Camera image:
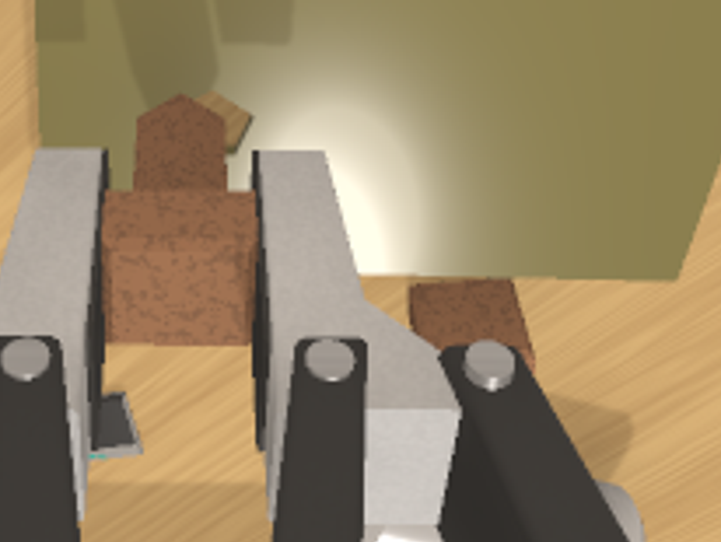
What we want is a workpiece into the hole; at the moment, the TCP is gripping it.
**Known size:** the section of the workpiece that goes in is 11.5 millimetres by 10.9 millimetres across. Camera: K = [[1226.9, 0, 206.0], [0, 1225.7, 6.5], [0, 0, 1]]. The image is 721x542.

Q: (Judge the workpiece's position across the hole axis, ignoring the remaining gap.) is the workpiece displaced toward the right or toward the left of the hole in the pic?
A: toward the left
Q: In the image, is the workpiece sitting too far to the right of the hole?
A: No
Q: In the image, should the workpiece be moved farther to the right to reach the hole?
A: Yes
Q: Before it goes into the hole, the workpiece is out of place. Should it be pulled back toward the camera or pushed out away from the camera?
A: Pushed out
